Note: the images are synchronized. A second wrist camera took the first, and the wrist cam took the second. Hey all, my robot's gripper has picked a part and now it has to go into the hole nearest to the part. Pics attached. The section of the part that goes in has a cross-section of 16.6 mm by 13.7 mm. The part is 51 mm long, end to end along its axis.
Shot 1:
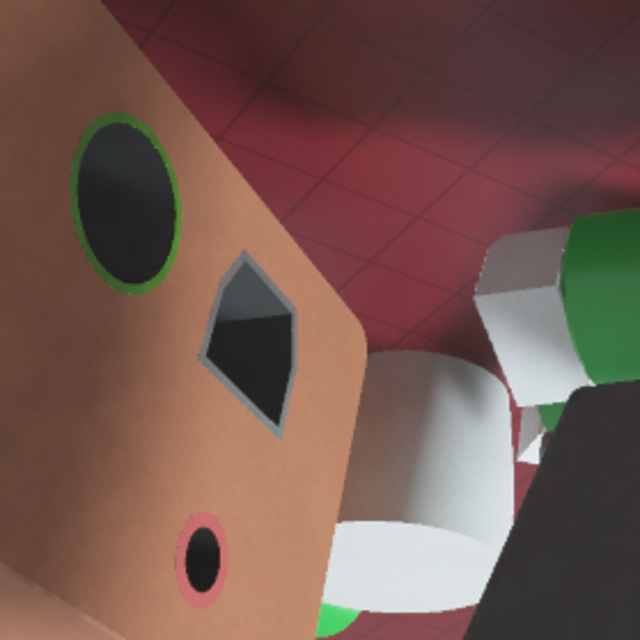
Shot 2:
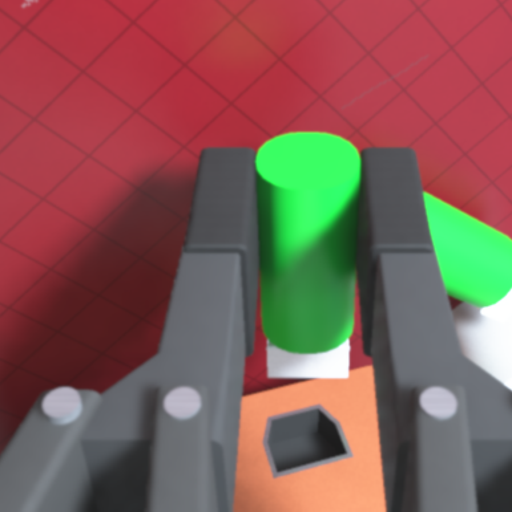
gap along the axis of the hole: 29 mm
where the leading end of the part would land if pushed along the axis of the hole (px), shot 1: (260, 340)

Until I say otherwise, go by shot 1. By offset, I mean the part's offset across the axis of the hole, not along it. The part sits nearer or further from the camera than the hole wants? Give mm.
Further, 1 mm.

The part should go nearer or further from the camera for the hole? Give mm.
Nearer, 1 mm.
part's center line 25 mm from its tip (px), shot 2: (307, 266)
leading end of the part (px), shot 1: (505, 312)
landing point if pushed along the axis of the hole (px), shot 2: (307, 435)

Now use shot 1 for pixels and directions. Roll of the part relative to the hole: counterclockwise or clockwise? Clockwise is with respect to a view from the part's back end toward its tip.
clockwise

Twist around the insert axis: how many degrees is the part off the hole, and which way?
17°, clockwise
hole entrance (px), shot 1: (256, 339)
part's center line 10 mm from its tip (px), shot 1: (591, 301)
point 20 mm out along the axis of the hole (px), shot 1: (424, 319)
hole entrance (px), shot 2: (303, 438)
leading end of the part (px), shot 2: (307, 353)
